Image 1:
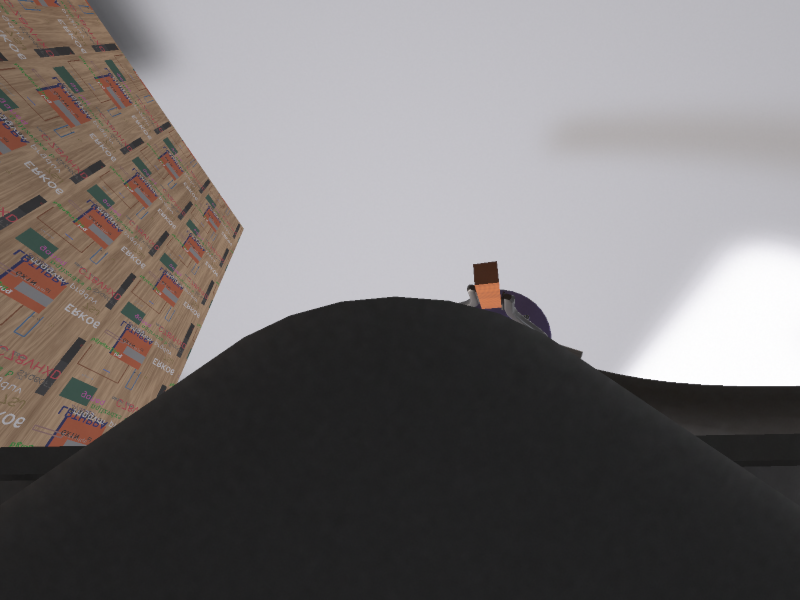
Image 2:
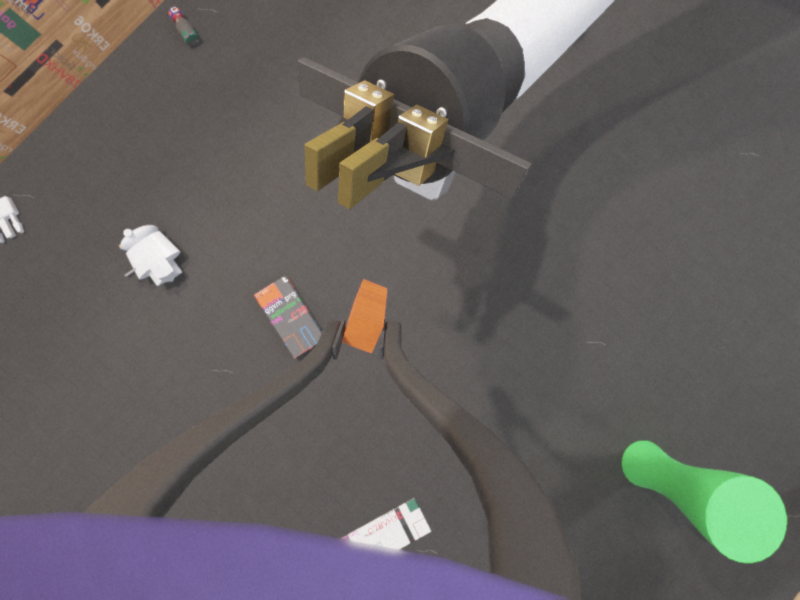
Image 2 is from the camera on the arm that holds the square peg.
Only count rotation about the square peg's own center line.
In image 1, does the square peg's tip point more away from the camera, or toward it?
Toward

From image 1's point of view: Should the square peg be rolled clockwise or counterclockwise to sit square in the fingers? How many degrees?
Clockwise, 22.8 deg

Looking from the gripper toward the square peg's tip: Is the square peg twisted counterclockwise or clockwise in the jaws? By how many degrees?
Clockwise, 22.8 deg

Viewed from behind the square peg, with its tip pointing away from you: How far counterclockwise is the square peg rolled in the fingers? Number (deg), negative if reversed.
-22.8

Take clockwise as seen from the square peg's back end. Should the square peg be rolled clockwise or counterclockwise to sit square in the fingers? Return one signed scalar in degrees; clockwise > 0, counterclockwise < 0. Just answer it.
-22.8
